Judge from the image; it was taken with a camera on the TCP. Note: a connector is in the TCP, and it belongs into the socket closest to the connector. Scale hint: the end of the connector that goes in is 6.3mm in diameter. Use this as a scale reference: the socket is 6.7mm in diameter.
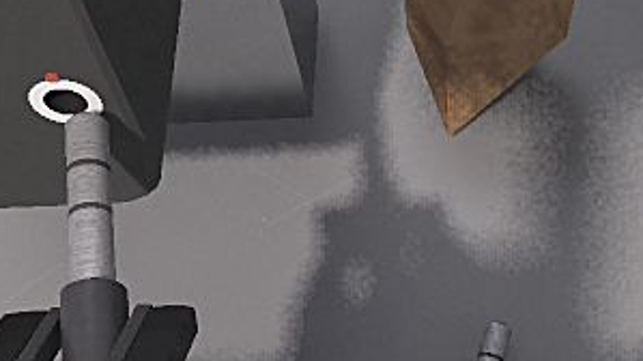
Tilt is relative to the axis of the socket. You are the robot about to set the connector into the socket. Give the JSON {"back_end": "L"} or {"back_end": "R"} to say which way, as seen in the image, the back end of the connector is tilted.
{"back_end": "R"}
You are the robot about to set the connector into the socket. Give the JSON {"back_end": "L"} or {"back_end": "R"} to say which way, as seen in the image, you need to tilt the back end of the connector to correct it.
{"back_end": "L"}
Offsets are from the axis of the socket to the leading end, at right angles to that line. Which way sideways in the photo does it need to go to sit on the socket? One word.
left
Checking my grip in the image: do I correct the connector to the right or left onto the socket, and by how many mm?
Left, 3.4 mm
